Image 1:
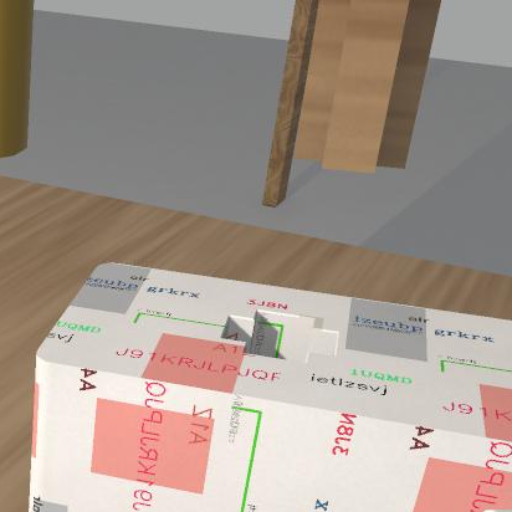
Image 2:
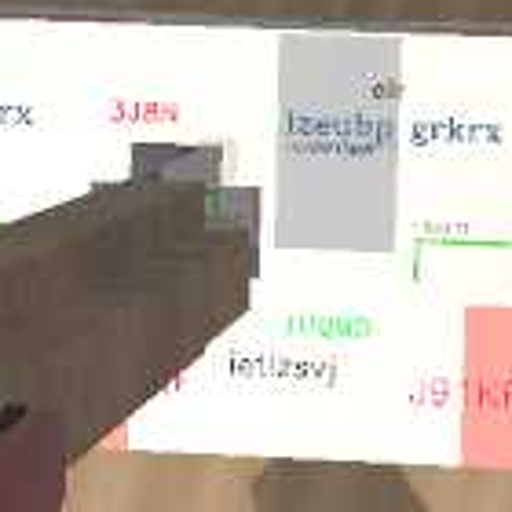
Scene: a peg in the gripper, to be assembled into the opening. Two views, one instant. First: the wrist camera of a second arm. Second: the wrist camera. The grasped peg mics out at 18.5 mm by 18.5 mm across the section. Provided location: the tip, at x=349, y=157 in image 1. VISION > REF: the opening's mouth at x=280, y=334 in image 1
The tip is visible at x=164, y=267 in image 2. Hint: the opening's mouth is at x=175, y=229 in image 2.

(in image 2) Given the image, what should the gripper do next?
Move the peg 6.0 mm to the left. Then guide it straight in.
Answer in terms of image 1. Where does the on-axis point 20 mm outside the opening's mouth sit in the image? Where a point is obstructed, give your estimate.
x=298, y=235
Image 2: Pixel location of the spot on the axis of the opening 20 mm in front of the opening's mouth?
x=139, y=252
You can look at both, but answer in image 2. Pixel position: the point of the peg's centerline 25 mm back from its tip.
x=105, y=301
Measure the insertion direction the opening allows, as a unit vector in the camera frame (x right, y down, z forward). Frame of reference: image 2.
[0.08, -0.13, 0.99]
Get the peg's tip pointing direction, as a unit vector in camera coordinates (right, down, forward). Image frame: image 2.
[0.09, -0.11, 0.99]
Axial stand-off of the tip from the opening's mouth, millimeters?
34.8 mm
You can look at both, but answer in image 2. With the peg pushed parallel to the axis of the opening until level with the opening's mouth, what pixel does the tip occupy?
x=223, y=224
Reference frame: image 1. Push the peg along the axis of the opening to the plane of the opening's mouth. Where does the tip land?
x=311, y=338
